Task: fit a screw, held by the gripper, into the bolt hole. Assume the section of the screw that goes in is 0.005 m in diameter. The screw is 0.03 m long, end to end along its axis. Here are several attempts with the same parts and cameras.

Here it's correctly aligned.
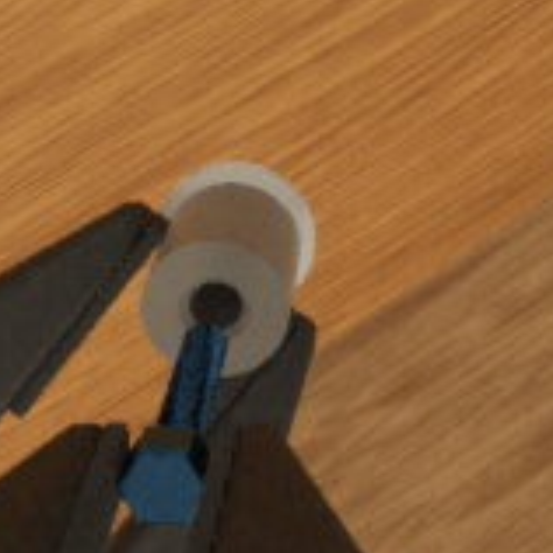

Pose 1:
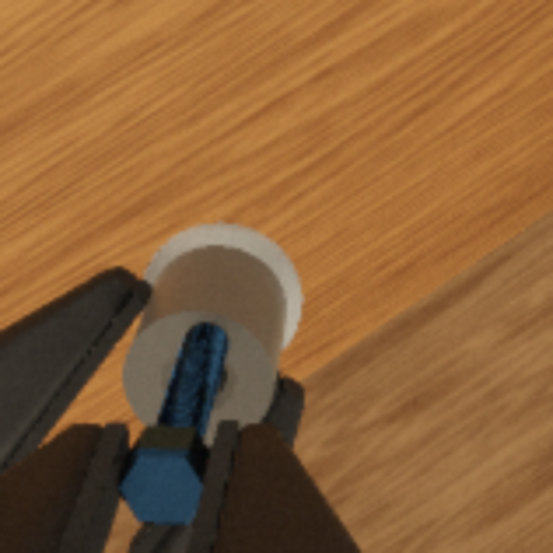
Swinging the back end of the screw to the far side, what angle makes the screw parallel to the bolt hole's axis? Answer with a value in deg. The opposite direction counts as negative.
0
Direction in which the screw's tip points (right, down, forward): [-0.01, -0.33, 0.94]

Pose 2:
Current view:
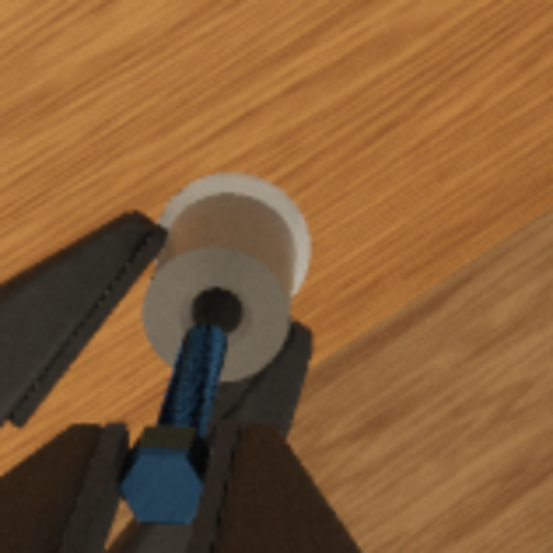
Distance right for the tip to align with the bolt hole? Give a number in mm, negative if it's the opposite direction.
0
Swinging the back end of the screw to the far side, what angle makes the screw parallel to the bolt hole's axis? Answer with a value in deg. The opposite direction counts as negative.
-2
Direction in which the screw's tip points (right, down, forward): [-0.02, -0.33, 0.94]

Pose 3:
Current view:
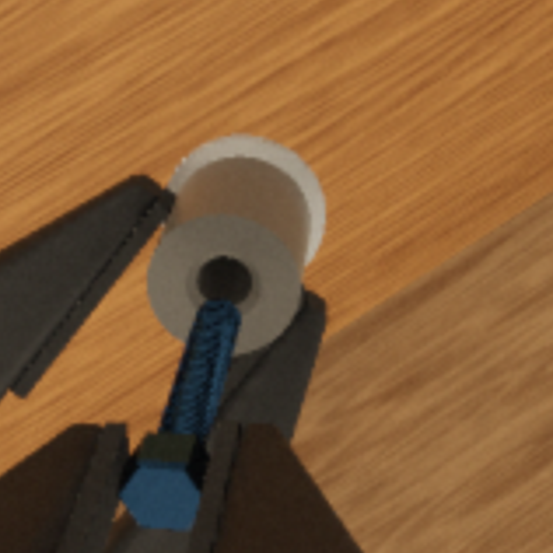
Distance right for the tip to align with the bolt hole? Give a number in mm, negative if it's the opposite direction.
0
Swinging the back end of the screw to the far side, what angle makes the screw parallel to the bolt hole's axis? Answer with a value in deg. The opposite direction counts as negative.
-9
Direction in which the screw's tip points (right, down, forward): [0.04, -0.46, 0.89]
